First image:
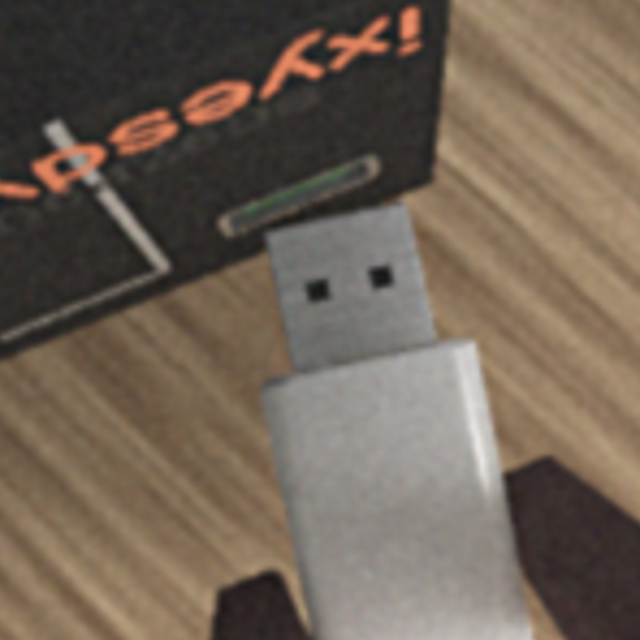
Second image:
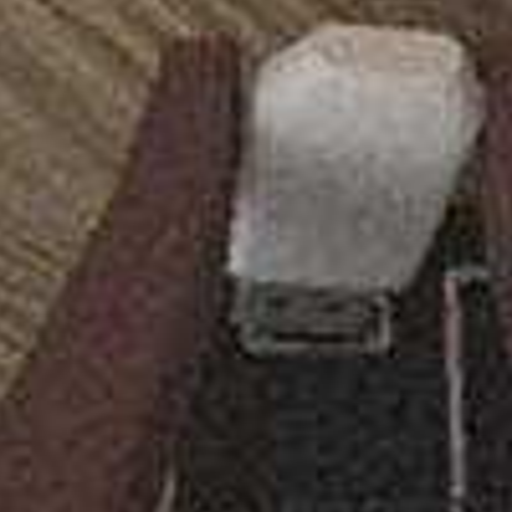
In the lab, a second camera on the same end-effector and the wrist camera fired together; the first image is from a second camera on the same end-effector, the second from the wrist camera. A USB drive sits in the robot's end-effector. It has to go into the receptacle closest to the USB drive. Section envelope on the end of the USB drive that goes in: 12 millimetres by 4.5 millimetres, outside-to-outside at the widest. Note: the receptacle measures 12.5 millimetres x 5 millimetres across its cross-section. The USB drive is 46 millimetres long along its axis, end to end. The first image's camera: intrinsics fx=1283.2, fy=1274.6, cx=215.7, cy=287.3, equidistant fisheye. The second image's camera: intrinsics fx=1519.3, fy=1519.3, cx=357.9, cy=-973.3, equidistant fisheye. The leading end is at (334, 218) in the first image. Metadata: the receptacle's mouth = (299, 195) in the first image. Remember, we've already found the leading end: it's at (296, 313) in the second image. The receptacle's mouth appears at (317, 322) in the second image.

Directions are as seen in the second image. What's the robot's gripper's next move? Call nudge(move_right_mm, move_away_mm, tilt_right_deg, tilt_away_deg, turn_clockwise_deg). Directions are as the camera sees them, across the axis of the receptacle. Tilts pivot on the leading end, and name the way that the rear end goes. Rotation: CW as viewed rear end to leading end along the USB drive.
nudge(1.9, -0.3, -11, -10, 0)
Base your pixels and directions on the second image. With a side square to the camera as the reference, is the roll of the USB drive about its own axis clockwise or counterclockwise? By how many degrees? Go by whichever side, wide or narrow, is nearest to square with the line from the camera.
15.1 deg counterclockwise
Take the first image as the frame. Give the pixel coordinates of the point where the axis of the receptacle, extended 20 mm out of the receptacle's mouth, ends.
(392, 415)
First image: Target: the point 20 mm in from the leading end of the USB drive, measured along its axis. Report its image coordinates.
(384, 451)
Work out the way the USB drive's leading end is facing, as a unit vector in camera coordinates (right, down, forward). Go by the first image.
[-0.21, -0.98, 0.04]
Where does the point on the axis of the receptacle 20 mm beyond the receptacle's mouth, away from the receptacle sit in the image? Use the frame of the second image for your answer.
(312, 260)
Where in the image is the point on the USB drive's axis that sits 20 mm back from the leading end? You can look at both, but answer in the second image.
(331, 215)
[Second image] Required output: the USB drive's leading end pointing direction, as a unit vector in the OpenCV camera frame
[-0.18, 0.96, 0.21]
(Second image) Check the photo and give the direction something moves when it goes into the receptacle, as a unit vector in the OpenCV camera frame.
[0.00, 0.92, 0.40]
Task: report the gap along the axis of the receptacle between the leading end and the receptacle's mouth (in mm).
2.9
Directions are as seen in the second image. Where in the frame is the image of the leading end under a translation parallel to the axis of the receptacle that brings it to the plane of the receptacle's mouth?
(297, 321)
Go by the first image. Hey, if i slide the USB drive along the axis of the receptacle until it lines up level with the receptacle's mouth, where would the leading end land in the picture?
(320, 187)
